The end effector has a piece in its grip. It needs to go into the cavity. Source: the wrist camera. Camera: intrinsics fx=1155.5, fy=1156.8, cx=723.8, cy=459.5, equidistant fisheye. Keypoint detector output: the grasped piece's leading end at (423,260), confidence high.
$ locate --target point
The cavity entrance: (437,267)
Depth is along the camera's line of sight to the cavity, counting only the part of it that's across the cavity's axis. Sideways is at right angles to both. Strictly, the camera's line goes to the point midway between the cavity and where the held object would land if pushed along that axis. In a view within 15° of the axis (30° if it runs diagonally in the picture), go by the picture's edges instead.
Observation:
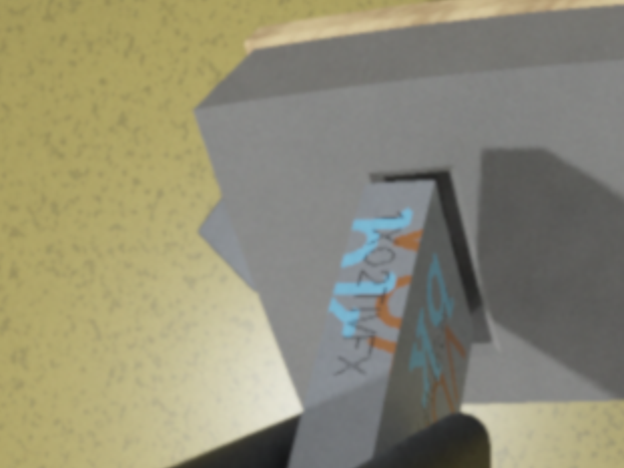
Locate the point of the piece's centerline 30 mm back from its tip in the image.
(389,414)

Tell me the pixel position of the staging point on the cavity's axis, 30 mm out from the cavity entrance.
(386,373)

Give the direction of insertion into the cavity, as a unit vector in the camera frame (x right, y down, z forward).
[0.08, -0.67, 0.74]

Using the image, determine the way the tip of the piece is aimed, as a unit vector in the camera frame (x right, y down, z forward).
[0.00, -0.83, 0.55]

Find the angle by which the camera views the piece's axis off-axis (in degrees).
48.2 deg

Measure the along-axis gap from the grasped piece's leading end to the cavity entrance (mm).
15 mm

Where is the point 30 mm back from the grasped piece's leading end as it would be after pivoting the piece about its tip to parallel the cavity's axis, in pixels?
(364,378)

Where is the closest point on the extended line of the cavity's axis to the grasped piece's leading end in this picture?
(412,319)

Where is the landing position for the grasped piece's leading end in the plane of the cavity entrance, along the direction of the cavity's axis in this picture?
(448,211)

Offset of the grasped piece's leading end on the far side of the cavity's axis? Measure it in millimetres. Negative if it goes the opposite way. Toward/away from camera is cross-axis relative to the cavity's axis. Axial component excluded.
-12

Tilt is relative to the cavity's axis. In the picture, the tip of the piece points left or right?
left

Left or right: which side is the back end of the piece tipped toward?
Right

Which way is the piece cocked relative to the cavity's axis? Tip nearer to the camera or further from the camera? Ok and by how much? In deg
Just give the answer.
nearer, 10.0 deg

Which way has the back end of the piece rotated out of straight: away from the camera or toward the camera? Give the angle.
Away from the camera, 10.0°

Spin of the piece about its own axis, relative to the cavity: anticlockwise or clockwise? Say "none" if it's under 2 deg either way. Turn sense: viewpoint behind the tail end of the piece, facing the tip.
clockwise

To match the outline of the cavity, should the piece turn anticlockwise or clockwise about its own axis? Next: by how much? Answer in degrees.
anticlockwise, 5.2 deg
